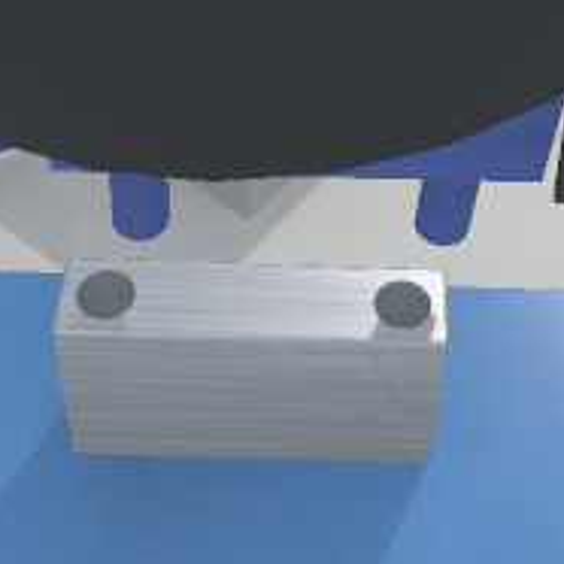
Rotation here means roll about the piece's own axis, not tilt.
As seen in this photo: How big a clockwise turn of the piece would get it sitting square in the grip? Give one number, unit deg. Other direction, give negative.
13
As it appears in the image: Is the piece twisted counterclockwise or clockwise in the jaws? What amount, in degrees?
13° counterclockwise
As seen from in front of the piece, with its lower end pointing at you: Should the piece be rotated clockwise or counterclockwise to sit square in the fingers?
Counterclockwise
